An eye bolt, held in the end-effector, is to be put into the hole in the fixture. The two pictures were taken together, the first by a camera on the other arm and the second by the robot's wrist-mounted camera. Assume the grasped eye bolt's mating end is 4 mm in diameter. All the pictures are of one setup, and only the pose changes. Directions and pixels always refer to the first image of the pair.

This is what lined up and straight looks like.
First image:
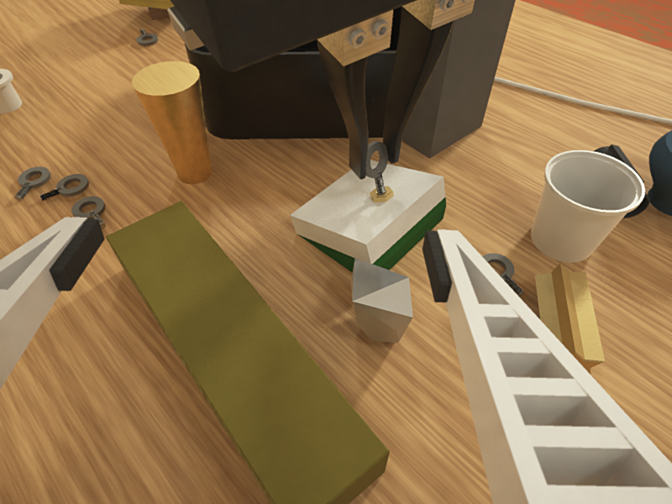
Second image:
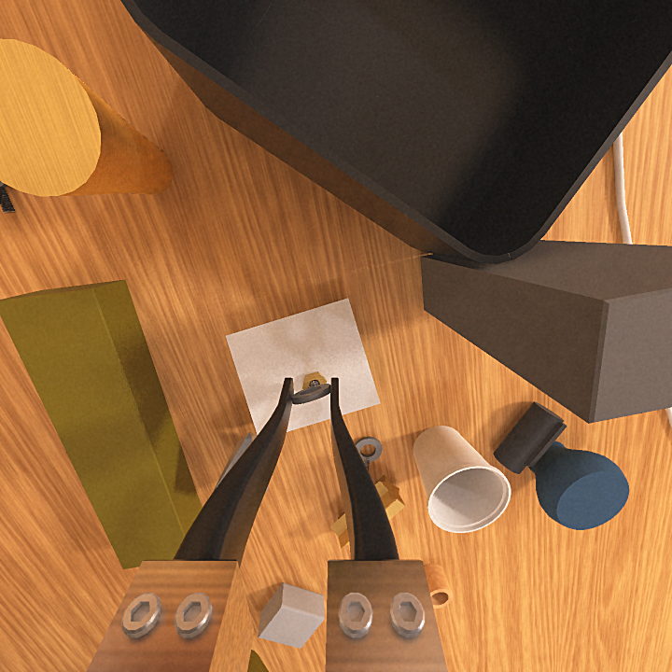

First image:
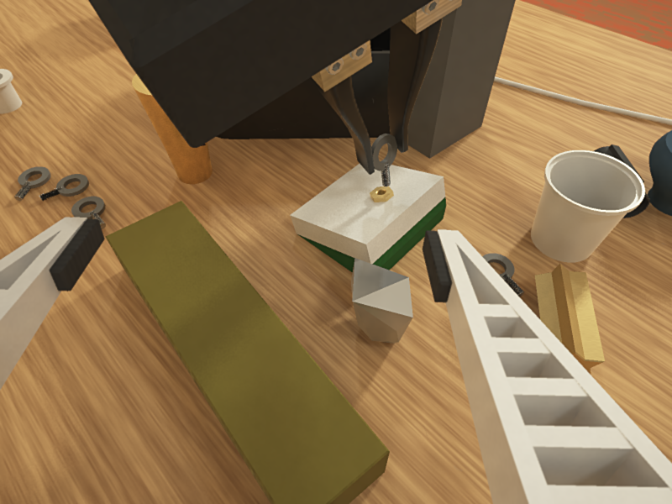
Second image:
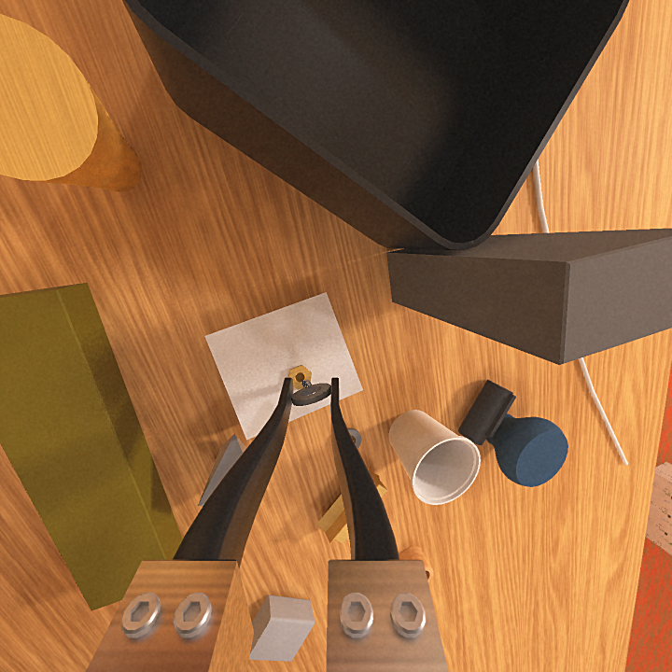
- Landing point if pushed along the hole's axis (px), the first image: (387, 191)

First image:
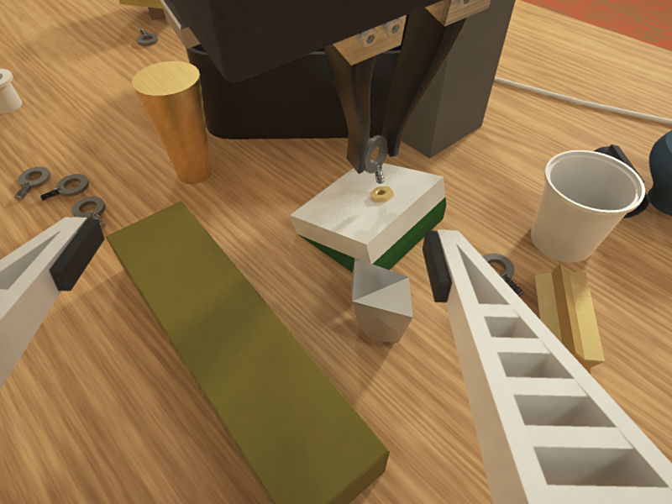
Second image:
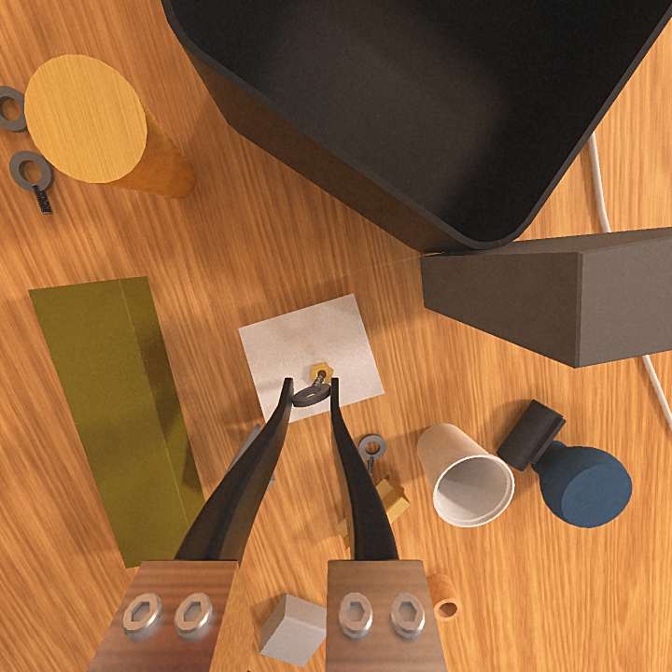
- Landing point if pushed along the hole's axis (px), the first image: (382, 193)

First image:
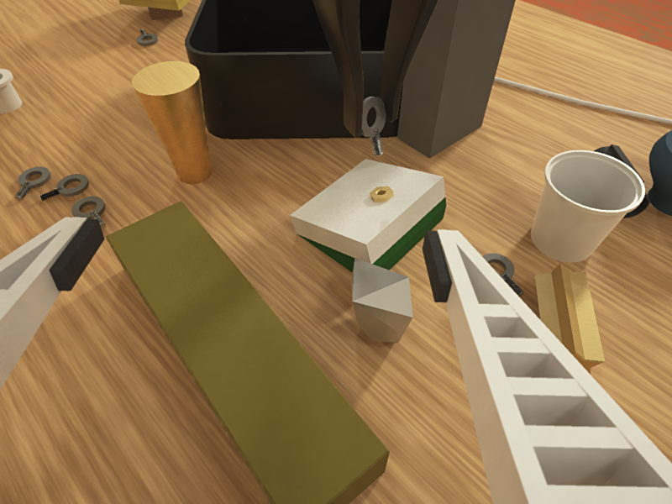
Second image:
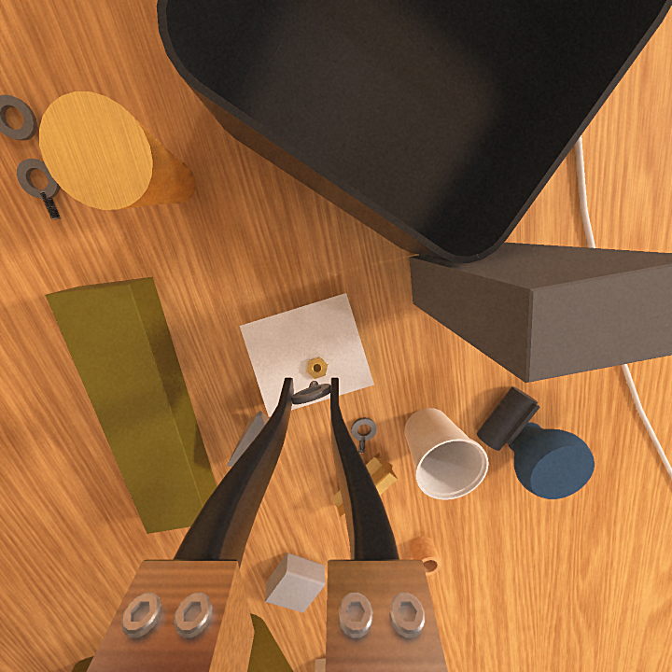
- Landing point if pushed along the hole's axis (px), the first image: (386, 195)

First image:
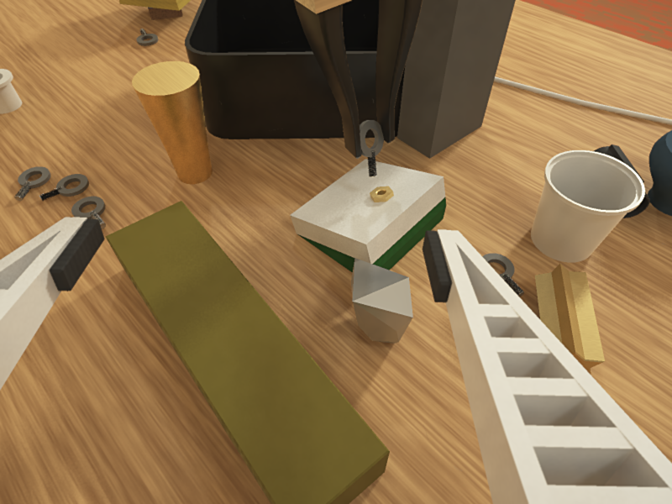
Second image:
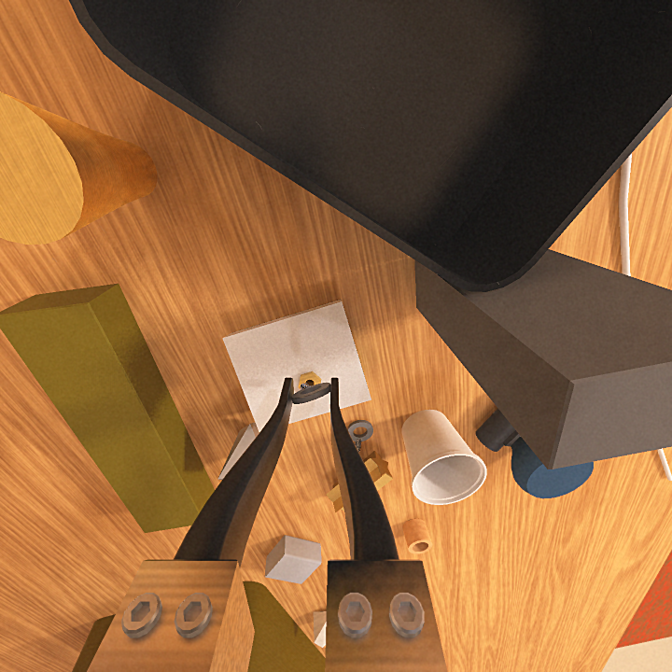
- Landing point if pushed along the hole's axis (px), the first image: (376, 192)

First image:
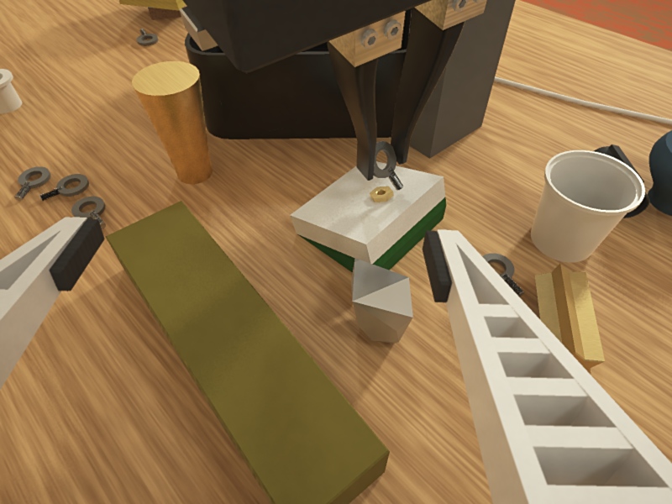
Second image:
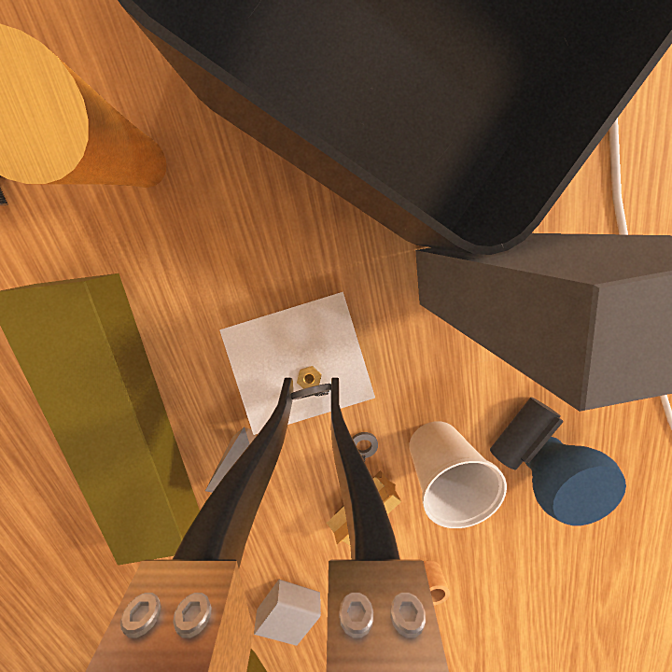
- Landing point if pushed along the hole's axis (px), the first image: (400, 189)
